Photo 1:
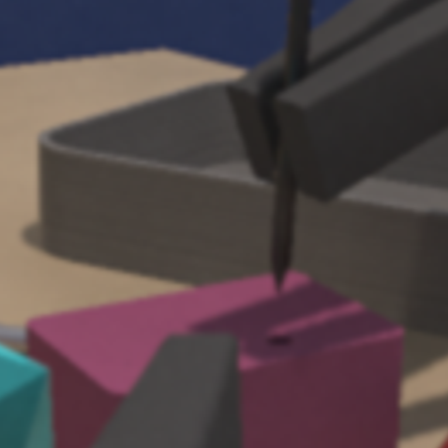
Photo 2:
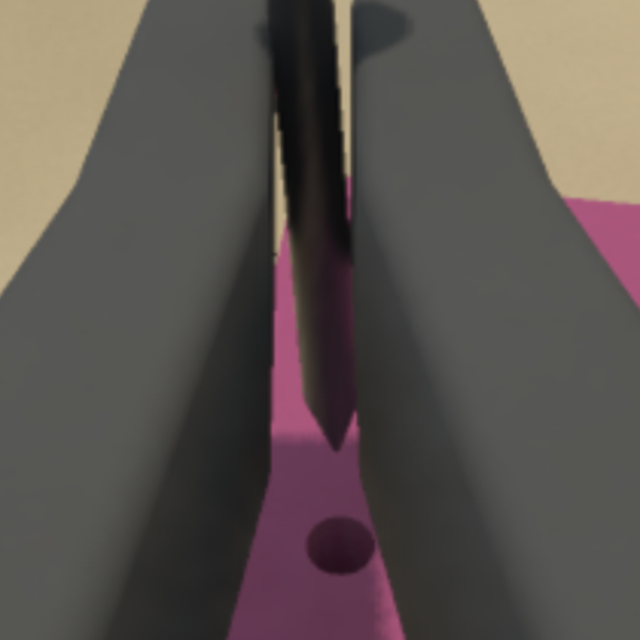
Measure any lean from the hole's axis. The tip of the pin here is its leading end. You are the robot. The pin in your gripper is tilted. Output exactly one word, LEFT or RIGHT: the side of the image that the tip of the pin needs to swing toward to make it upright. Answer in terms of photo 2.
LEFT

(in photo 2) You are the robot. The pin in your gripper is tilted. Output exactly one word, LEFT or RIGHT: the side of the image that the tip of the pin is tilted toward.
RIGHT

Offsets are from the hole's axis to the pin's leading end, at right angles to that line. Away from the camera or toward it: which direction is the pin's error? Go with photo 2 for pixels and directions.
Away from the camera.
